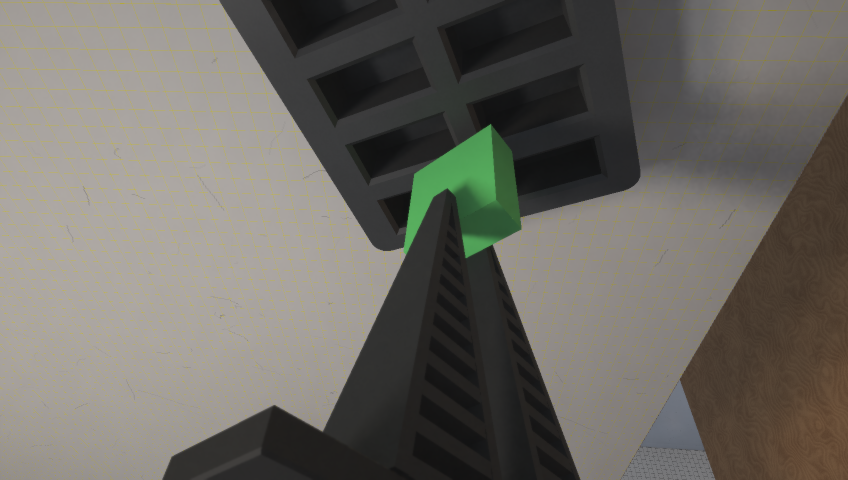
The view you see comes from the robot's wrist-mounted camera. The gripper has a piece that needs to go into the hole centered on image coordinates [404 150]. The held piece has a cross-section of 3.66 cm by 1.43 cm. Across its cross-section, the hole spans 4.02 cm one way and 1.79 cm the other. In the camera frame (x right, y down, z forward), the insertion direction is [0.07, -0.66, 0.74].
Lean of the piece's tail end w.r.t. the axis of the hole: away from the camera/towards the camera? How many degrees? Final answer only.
0 degrees
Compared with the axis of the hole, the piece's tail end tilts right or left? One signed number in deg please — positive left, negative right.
0
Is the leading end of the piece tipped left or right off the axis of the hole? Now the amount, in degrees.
0 degrees
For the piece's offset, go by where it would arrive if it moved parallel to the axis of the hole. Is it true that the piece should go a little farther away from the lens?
Yes
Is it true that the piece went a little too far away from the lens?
No
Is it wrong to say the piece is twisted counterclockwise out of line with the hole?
No
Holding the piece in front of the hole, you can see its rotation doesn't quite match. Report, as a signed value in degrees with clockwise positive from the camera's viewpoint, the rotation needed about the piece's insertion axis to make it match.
+17 degrees
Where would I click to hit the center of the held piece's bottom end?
(461, 162)
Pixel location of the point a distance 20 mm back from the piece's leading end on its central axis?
(461, 193)
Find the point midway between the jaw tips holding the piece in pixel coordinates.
(461, 214)
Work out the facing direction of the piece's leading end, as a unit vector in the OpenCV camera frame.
[0.07, -0.66, 0.75]
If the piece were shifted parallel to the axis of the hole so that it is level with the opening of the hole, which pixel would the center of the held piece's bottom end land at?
(462, 149)
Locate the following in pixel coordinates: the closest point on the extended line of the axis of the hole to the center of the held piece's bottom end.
(401, 164)
